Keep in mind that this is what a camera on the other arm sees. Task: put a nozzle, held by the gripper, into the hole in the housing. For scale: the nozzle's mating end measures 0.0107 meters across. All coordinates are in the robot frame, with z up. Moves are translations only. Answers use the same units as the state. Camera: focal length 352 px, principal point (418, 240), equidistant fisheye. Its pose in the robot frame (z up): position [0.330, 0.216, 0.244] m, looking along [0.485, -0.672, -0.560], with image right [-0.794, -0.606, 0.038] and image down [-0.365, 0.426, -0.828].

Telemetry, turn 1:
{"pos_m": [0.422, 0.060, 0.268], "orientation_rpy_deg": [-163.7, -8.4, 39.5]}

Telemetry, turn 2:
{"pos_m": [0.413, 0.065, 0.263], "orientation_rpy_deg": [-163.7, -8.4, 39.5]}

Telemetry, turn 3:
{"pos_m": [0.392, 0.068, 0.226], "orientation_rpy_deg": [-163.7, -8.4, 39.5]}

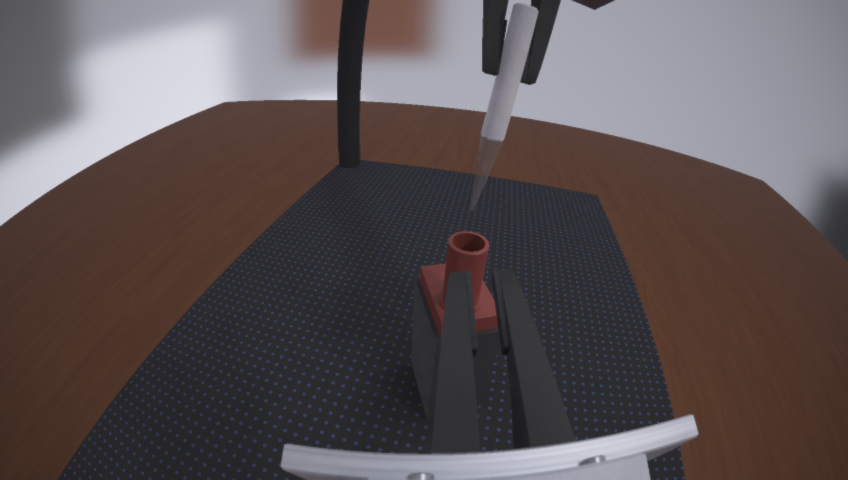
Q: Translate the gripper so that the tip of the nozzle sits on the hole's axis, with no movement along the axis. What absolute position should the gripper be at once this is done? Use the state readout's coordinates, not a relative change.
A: [0.389, 0.071, 0.226]
